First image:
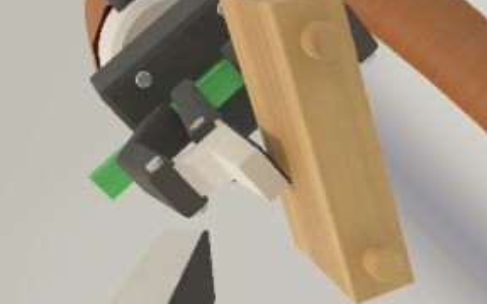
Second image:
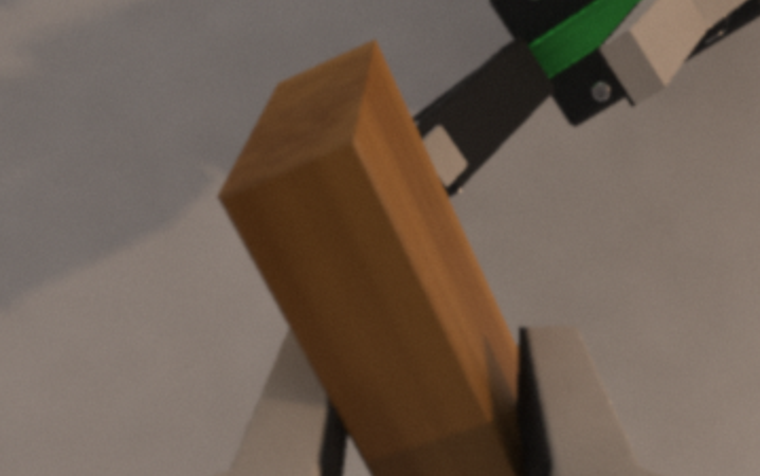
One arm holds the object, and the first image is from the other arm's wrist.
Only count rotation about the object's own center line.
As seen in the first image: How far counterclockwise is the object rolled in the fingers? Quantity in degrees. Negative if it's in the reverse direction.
-24
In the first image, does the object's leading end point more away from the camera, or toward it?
toward
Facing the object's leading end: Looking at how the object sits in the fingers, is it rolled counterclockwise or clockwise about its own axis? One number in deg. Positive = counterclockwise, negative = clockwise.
-24
